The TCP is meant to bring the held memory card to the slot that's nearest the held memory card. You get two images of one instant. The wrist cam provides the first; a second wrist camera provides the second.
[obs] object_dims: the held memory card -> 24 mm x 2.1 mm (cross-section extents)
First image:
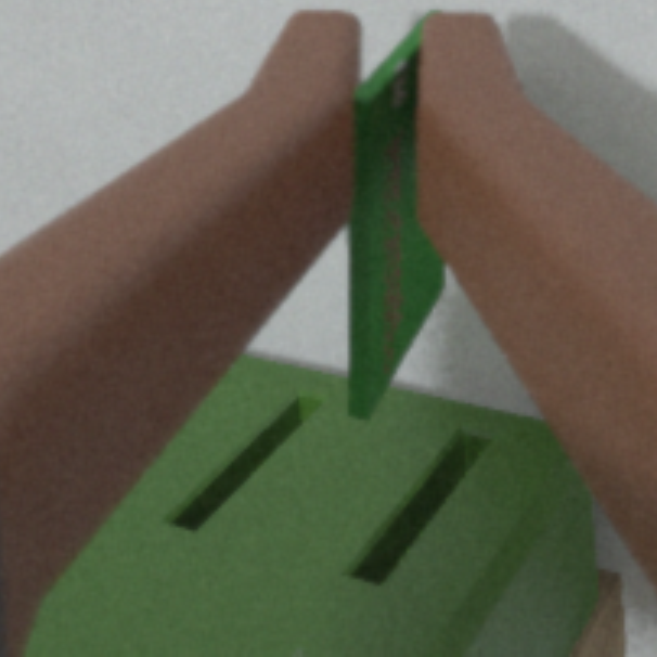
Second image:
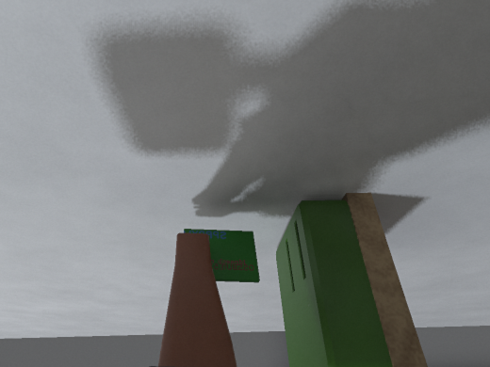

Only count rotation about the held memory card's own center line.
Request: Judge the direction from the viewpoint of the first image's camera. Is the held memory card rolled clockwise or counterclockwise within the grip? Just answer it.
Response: clockwise
